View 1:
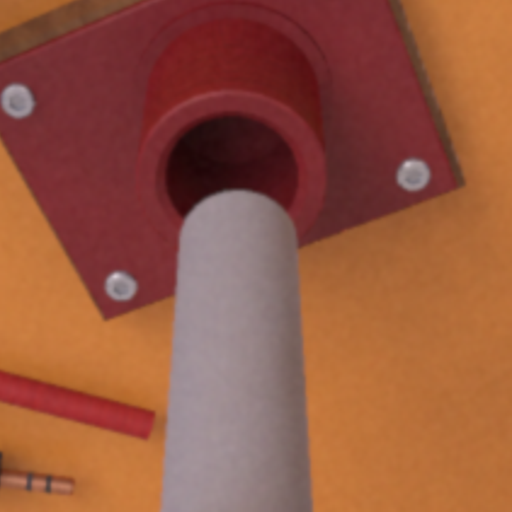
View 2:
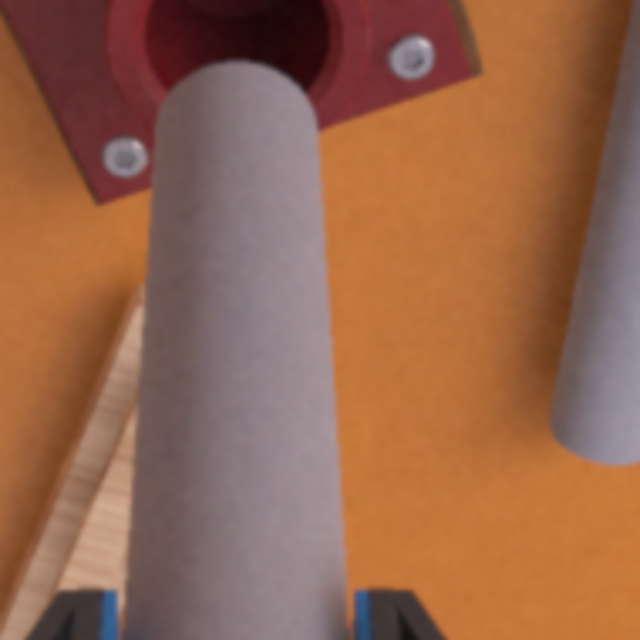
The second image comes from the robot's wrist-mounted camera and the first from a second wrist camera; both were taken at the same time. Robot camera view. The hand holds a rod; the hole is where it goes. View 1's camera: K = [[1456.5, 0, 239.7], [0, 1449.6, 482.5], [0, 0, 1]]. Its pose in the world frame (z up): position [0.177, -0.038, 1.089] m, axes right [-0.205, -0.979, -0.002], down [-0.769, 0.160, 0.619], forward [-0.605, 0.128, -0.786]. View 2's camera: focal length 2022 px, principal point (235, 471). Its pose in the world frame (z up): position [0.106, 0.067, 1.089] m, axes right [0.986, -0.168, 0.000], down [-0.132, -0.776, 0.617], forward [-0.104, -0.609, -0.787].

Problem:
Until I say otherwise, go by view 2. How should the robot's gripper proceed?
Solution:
It's lined up and straight, so guide it straight in.
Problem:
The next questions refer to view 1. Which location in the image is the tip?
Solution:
(238, 243)
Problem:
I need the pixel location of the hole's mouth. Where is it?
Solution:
(231, 182)
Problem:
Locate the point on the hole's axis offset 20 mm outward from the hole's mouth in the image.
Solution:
(230, 257)
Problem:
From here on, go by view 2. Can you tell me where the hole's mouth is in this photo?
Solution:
(237, 43)
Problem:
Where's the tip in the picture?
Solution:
(236, 136)
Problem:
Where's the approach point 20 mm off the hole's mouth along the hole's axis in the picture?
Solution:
(237, 146)
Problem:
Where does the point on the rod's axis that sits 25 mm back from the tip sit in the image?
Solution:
(236, 289)
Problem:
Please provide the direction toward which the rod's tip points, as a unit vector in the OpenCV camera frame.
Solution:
[0.00, -0.62, 0.79]
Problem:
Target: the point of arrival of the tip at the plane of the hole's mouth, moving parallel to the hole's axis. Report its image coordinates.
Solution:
(236, 52)
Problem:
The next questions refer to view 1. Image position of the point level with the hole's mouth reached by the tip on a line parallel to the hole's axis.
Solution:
(238, 183)
